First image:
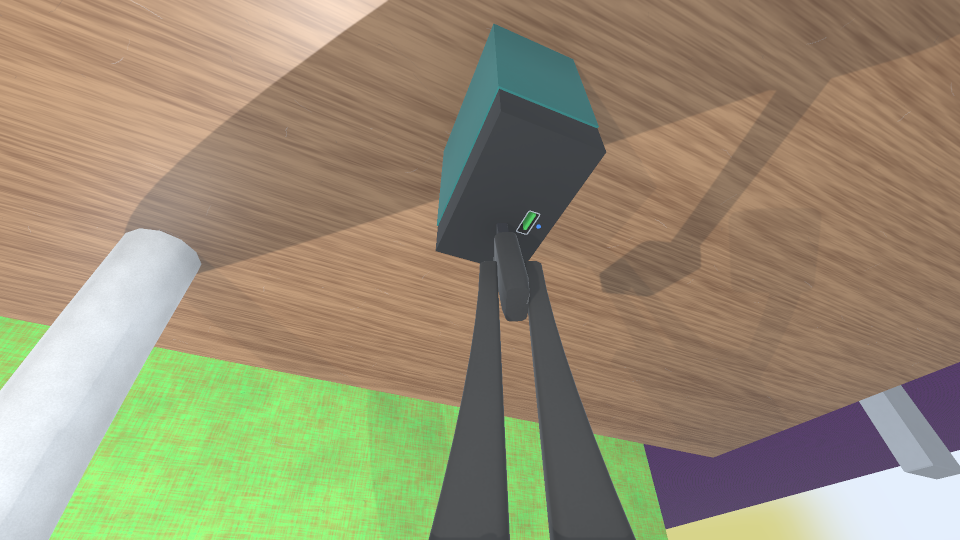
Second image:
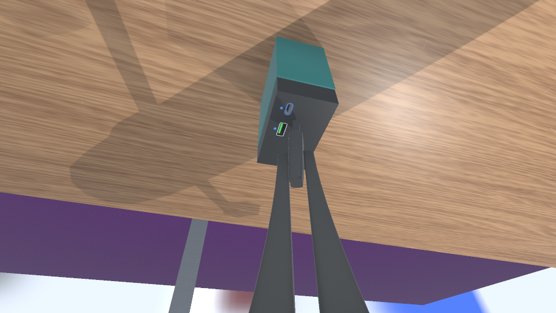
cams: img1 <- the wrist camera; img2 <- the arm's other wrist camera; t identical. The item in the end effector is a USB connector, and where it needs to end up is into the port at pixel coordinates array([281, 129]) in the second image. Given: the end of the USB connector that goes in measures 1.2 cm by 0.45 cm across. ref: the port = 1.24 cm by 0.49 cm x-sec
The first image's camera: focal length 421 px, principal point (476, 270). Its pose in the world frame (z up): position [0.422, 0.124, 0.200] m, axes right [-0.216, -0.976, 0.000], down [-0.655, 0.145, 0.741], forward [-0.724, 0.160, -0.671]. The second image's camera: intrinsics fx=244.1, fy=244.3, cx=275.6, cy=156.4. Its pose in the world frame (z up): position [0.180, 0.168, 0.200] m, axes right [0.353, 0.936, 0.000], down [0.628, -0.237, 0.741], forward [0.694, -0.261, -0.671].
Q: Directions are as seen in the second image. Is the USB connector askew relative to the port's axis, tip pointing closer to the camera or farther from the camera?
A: closer

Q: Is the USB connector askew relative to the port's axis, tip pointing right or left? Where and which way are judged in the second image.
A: right

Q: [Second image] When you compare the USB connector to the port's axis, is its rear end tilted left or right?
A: left

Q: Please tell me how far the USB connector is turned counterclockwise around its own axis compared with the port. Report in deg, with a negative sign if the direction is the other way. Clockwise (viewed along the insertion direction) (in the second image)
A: 22

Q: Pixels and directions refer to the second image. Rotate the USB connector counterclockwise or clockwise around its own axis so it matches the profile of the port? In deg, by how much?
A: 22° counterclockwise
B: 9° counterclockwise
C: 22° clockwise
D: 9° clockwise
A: C

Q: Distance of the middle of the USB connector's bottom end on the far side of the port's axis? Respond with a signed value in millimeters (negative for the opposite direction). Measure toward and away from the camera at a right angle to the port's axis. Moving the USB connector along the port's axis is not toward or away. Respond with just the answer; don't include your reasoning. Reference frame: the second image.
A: -5

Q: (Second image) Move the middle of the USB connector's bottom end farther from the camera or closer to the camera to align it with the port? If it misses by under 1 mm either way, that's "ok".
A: farther
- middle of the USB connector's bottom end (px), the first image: (501, 234)
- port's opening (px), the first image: (527, 222)
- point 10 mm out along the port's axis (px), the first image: (529, 238)
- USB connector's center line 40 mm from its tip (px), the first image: (514, 293)
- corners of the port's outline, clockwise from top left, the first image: (529, 211), (539, 214), (526, 234), (516, 231)
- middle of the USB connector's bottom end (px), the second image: (296, 125)
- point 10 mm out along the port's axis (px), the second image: (281, 138)
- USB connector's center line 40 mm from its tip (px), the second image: (296, 173)
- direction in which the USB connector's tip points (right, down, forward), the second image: [0.05, -0.85, 0.53]
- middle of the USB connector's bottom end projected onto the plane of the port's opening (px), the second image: (296, 123)
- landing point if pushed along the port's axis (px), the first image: (501, 230)
